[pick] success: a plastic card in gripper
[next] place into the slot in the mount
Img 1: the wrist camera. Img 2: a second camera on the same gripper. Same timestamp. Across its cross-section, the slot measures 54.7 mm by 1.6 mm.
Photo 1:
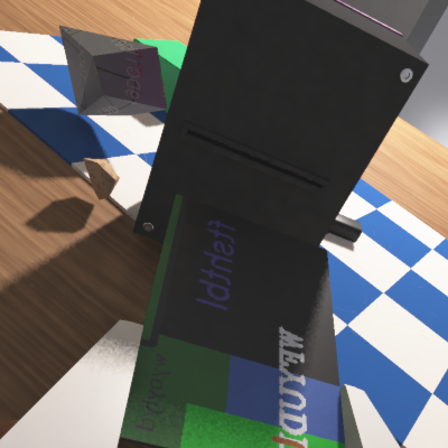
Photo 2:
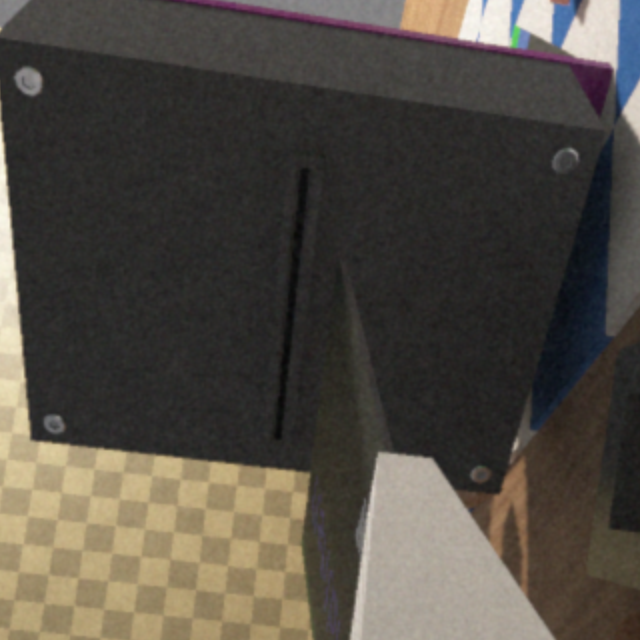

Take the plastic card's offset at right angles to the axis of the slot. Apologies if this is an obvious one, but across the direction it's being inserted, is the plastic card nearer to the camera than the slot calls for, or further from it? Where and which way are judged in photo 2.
nearer

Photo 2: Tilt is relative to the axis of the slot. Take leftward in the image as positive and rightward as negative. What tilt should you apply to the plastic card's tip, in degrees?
-7°

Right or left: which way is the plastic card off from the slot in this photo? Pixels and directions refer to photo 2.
It's off to the right.
